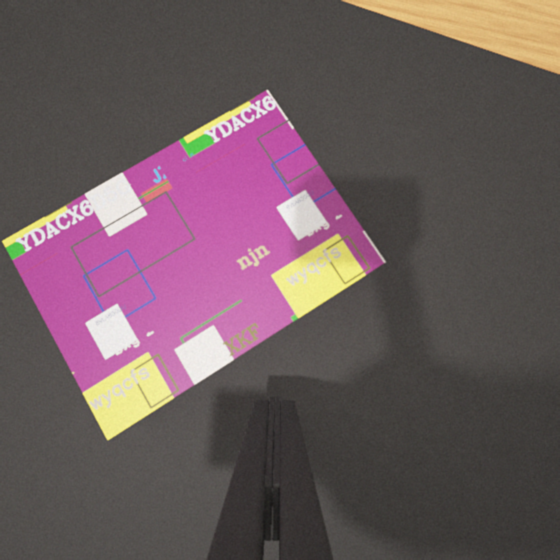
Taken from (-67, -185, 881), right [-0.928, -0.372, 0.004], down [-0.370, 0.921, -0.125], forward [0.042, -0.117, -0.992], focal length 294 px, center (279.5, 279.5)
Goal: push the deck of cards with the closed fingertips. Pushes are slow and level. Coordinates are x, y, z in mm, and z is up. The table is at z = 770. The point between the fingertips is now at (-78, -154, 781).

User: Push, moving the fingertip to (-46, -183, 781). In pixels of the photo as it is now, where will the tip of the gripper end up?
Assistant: (220, 299)

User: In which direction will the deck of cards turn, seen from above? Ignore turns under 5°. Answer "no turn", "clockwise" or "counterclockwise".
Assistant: no turn

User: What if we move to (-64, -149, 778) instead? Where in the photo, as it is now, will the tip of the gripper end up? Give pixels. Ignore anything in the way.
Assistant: (232, 415)
